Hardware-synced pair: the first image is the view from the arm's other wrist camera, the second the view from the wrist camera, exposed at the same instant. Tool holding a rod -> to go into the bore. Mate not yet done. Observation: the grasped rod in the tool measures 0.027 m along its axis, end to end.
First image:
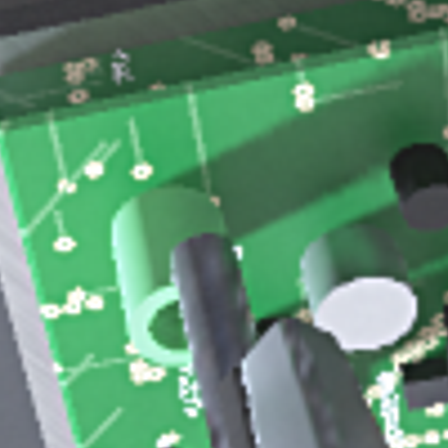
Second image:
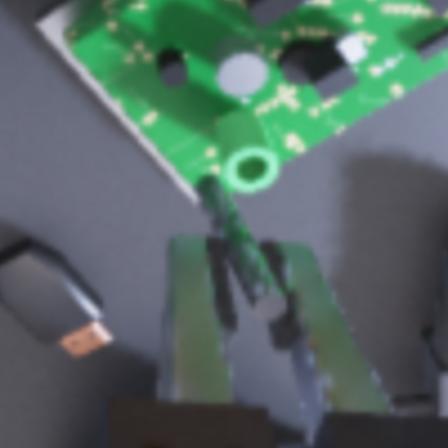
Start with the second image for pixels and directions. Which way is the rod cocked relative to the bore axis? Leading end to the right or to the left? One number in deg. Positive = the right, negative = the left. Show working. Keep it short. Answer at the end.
Leading end at (207, 185)
20 mm back along its center line: (251, 271)
If it were straight, that would be at (233, 284)
The difference has a component of 21.6 px to the right
At about 7.96 px/mm, that's 21.6 / 7.96 = 2.7 mm
Its back end leans asin(2.7 / 20) = 8° that way, so its leading end points to the left
Answer: -8
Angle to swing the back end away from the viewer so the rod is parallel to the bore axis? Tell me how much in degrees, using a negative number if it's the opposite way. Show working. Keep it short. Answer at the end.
If it were straight, the rod would be seen about 40° from end-on
It's seen about 37° from end-on
Its back end leans 40 - 37 = 3° toward the viewer, so its leading end points away from the viewer
Answer: 3
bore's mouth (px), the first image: (187, 325)
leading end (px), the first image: (202, 254)
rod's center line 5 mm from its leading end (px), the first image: (217, 317)
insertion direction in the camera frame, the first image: [-0.02, -0.65, 0.76]
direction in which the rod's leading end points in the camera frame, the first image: [-0.07, -0.75, 0.66]
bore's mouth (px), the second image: (251, 169)
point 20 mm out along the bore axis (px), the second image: (282, 266)
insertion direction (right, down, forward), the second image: [-0.04, -0.59, 0.81]
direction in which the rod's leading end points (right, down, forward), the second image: [-0.15, -0.50, 0.86]
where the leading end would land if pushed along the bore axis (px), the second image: (207, 183)
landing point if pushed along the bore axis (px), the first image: (201, 249)
